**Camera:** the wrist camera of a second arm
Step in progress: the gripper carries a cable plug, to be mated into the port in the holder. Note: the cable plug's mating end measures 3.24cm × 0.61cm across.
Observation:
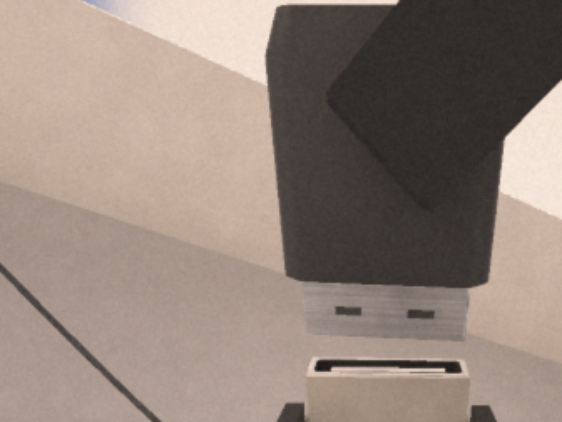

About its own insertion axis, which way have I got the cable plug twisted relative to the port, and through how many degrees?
Clockwise, through 5 degrees.
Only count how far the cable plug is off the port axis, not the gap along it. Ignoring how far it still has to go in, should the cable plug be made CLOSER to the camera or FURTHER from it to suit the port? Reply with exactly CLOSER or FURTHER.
FURTHER
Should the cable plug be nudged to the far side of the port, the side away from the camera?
Yes
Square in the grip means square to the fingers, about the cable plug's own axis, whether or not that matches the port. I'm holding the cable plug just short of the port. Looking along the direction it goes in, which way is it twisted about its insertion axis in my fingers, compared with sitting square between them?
Clockwise
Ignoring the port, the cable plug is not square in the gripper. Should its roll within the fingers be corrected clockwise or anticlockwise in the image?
Anticlockwise
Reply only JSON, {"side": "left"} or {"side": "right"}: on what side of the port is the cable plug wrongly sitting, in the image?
{"side": "left"}
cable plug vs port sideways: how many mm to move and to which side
0.6 mm, right
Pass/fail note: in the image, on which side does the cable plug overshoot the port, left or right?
Left
